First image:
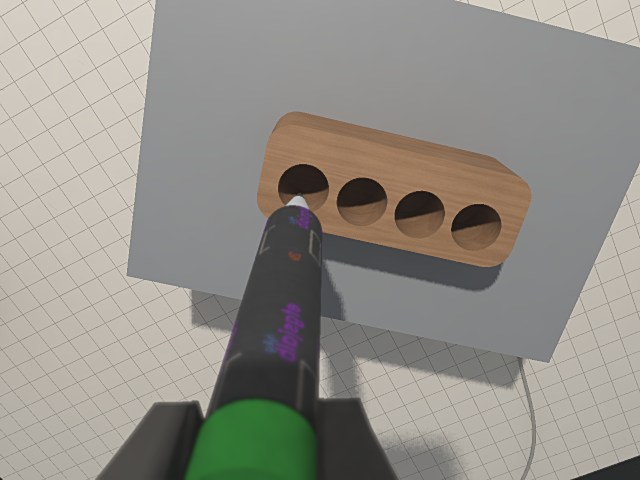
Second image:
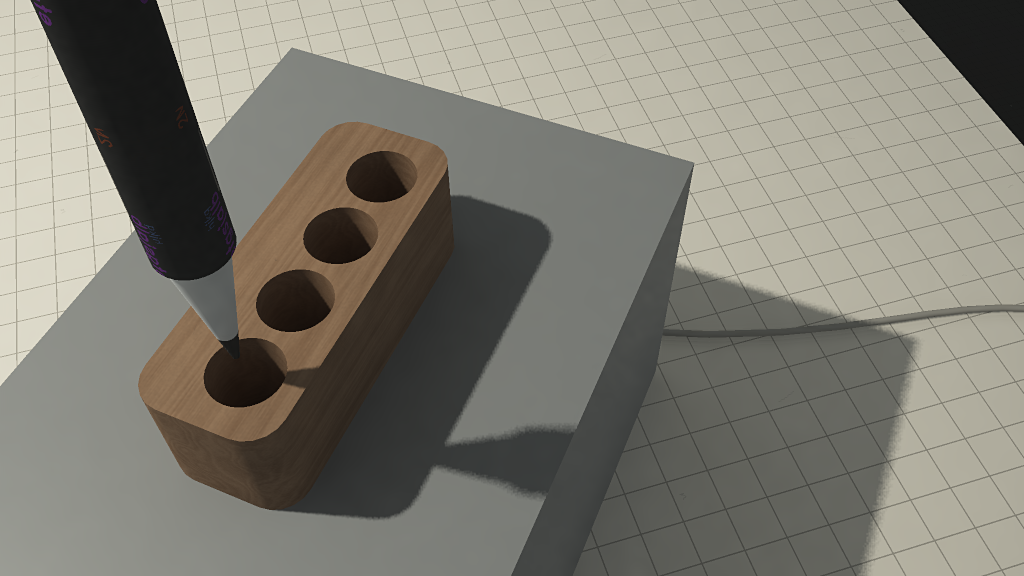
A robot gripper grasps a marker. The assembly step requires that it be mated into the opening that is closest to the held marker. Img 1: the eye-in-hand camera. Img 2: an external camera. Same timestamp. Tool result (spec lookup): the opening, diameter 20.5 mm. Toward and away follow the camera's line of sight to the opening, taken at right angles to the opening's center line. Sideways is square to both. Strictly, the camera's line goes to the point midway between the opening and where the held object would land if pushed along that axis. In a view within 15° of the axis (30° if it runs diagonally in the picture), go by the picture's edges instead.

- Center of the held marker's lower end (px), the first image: (299, 195)
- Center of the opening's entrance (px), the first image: (303, 189)
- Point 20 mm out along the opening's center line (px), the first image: (301, 204)
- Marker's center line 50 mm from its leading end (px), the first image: (291, 243)
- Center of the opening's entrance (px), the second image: (245, 371)
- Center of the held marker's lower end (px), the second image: (236, 356)
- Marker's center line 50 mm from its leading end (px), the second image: (181, 217)
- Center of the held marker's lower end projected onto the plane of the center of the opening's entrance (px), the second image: (243, 375)
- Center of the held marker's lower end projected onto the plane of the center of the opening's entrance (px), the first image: (300, 188)
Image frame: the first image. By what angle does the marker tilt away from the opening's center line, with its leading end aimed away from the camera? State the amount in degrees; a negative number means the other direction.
-0.2
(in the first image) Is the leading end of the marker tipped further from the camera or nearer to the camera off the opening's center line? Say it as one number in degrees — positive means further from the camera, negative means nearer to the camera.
-0.2
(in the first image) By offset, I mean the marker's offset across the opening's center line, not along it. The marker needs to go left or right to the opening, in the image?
Right
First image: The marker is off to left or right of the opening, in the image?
Left
